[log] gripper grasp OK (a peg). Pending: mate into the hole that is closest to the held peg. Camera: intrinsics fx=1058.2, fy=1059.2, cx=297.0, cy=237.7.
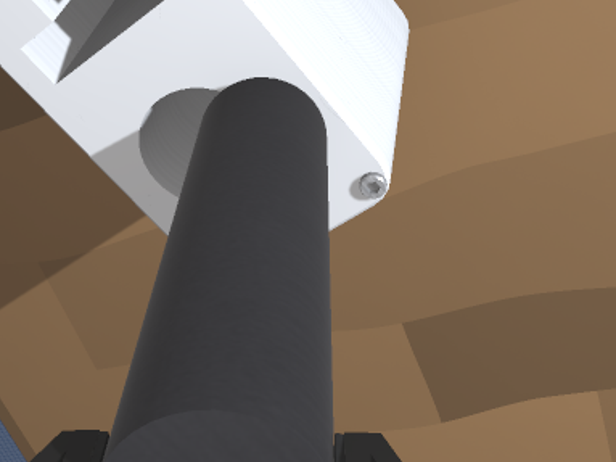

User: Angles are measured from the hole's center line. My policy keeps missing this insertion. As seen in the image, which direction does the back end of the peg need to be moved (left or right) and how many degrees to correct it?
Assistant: Left, 3 degrees
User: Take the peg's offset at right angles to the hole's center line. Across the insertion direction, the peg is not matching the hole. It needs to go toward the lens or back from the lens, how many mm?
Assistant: Back from the lens, 11.9 mm.
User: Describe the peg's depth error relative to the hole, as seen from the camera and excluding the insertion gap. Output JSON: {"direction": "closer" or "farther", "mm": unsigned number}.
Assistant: {"direction": "closer", "mm": 11.9}
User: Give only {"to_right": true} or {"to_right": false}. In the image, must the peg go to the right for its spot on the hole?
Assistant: {"to_right": false}
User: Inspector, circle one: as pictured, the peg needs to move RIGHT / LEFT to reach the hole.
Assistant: Left
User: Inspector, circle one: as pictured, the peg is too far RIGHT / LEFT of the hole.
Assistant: Right
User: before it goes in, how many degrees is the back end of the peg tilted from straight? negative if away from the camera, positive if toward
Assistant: +11°
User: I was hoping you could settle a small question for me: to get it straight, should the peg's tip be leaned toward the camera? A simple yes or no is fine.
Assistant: Yes
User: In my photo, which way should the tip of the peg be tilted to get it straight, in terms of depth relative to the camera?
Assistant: Toward the camera
